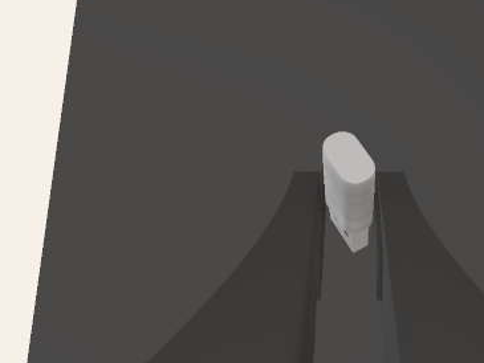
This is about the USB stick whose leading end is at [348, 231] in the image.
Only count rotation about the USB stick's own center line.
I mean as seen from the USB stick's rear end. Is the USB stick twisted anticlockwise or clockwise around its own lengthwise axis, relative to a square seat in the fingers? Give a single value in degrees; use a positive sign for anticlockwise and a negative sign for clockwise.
31
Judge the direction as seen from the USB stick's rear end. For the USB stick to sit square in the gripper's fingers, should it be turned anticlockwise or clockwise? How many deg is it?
clockwise, 31°
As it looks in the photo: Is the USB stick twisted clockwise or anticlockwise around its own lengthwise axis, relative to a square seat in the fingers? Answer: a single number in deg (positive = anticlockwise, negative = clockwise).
31
